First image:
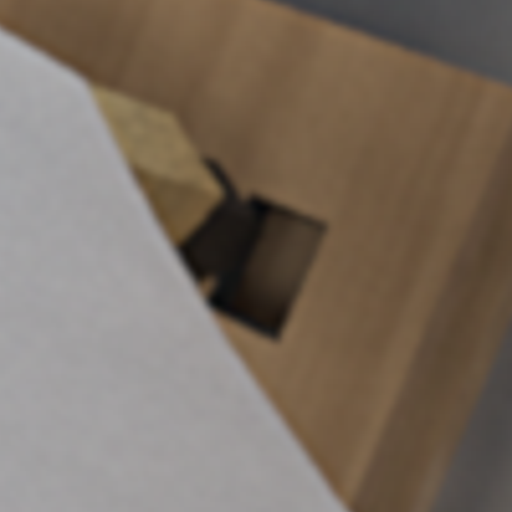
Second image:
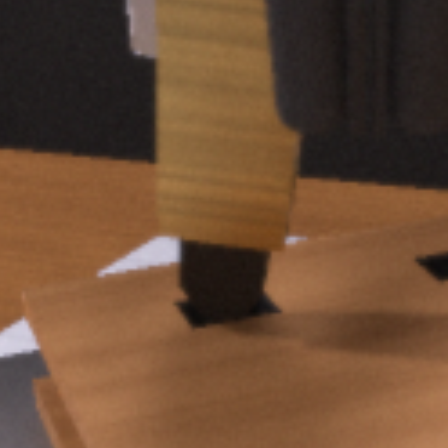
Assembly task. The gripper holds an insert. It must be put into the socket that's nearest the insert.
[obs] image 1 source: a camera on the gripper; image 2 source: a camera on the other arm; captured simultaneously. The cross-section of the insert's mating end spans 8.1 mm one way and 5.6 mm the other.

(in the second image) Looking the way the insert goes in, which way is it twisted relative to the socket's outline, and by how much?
Clockwise, 26.9°

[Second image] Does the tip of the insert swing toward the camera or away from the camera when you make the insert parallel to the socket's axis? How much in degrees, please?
toward, 11.0°

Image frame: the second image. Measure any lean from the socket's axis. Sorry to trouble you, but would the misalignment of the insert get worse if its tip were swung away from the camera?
Yes

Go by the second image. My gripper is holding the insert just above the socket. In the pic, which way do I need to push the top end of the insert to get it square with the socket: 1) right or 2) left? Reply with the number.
2

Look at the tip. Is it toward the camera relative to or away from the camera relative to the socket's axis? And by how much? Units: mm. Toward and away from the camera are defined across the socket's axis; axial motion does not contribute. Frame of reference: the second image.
toward, 2.5 mm
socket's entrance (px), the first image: (264, 266)
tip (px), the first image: (241, 239)
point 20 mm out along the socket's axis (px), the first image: (123, 228)
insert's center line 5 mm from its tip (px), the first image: (197, 226)
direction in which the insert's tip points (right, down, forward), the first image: [0.74, 0.22, 0.63]
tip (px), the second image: (222, 313)
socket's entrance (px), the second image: (227, 306)
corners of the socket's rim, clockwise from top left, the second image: (177, 302), (257, 288), (277, 311), (195, 326)
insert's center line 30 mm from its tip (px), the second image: (237, 29)
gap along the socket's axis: 0.5 mm
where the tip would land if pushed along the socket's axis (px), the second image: (223, 318)
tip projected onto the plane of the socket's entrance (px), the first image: (245, 240)
